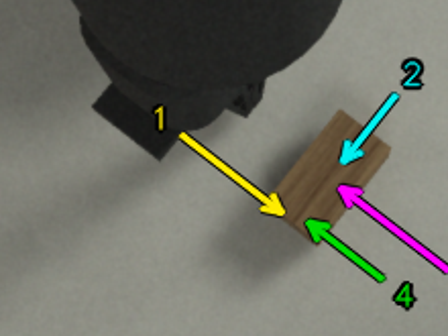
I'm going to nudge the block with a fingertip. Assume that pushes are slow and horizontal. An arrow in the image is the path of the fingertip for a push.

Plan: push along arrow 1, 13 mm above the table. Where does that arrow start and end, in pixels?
From (182, 135) to (280, 212)

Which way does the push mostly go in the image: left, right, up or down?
right

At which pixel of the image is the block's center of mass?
(328, 178)

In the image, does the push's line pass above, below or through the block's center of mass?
Below it

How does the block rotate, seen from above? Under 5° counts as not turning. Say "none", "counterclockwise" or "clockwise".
counterclockwise
